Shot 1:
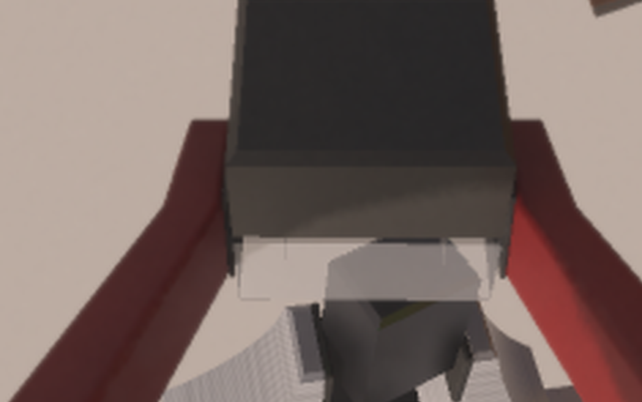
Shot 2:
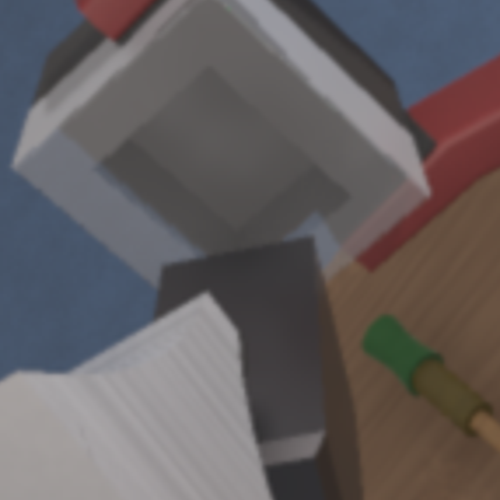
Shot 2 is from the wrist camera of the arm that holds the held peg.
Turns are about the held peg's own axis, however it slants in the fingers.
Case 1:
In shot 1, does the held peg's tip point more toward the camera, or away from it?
toward
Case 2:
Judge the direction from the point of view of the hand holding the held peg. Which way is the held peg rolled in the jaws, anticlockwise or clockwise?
clockwise
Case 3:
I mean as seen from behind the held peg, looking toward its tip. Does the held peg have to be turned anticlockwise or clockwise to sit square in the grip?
anticlockwise
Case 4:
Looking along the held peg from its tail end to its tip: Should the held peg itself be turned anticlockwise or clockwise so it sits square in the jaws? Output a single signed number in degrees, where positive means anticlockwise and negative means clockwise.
21
